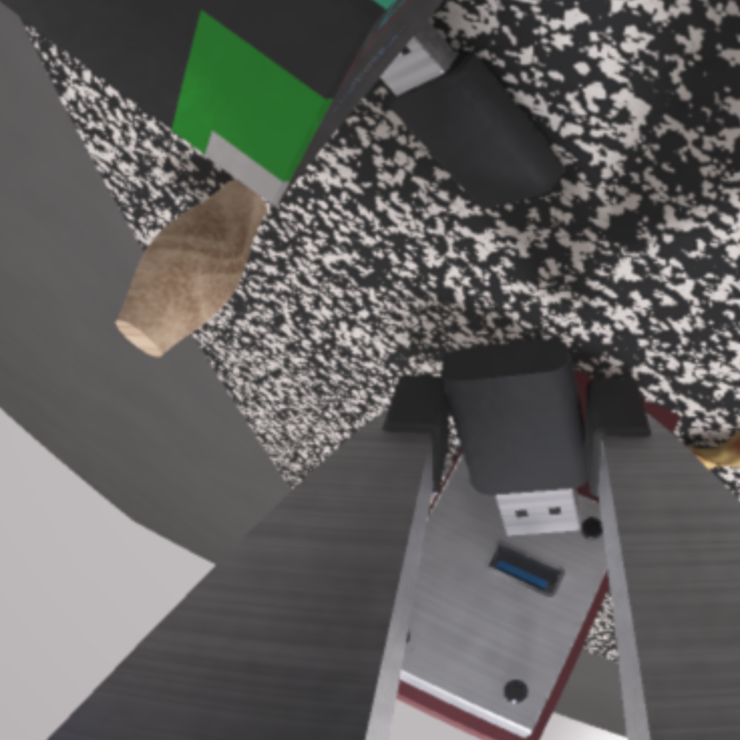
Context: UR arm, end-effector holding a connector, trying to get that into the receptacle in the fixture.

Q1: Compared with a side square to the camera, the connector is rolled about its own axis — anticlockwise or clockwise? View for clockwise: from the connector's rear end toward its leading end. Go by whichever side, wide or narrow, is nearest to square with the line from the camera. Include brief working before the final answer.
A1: Across its leading end, its midline runs from (507, 525) to (580, 520)
Square to the camera, that would run from (508, 531) to (579, 514)
So it's rolled about 12° clockwise
Answer: clockwise

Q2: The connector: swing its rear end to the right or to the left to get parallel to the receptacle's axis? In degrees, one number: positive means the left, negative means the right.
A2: -20

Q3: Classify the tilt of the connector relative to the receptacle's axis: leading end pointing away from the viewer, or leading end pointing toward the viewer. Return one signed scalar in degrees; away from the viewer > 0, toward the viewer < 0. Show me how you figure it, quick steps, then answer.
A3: Leading end at (543, 523)
30 mm back along its center line: (511, 391)
If it were straight, that would be at (567, 455)
The difference has a component of 52.4 px away from the viewer
At about 6.68 px/mm, that's 52.4 / 6.68 = 7.8 mm
Its rear end leans asin(7.8 / 30) = 15° that way, so its leading end points toward the viewer
Answer: -15

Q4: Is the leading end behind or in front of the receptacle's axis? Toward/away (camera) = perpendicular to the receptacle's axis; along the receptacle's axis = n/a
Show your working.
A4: Leading end at (543, 523), receptacle at (524, 568)
Gap along the axis ≈ 15.2 mm
Pushed straight in, it lands at (535, 548)
Its miss has a component of 22.8 px away from the viewer
Scale that way ≈ 5.33 px/mm
Offset = 22.8 / 5.33 = 4.3 mm
Answer: behind

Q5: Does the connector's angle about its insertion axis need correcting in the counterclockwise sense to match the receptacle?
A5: No.

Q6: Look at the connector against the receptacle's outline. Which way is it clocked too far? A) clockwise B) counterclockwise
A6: B
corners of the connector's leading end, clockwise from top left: (508, 515), (580, 509), (580, 530), (507, 536)
